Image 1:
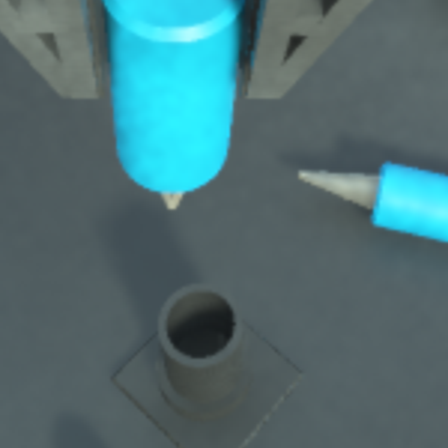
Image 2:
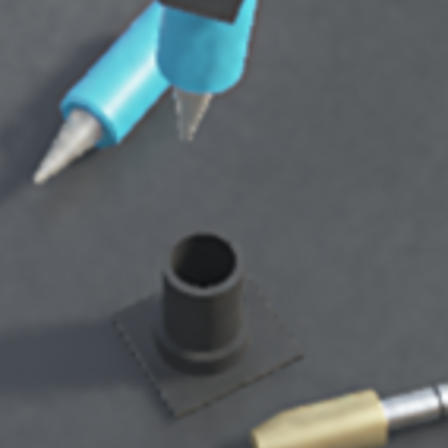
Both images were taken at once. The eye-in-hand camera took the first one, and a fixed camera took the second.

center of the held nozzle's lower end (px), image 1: (172, 203)
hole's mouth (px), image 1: (200, 323)
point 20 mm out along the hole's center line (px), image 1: (196, 278)
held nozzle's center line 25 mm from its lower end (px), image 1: (173, 127)
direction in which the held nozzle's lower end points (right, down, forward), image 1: [-0.10, 0.59, 0.80]
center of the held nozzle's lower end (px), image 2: (184, 138)
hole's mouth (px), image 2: (203, 260)
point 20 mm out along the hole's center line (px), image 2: (204, 200)
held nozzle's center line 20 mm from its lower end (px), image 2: (197, 64)
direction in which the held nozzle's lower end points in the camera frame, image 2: [-0.12, 0.69, 0.71]
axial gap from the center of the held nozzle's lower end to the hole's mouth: 41.3 mm
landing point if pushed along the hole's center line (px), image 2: (184, 268)
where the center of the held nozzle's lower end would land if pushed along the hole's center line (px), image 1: (185, 309)
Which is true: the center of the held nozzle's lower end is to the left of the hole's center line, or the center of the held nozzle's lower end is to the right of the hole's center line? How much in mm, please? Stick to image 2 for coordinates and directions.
3.8 mm left
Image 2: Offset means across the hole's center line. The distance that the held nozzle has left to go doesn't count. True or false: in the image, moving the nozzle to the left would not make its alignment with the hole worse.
False
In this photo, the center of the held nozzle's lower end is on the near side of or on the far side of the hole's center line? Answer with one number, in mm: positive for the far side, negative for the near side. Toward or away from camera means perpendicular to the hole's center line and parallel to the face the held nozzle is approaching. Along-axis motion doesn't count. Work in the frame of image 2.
-2.0
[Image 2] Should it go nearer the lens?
No
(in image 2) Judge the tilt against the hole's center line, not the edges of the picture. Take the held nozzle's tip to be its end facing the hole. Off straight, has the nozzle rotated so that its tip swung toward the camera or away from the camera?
Toward the camera
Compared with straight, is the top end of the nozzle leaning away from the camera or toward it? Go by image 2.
Away
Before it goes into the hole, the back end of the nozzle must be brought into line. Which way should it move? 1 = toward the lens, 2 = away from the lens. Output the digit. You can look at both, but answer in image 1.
2
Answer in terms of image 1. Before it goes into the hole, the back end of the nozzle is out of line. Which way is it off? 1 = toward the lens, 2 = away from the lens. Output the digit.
1
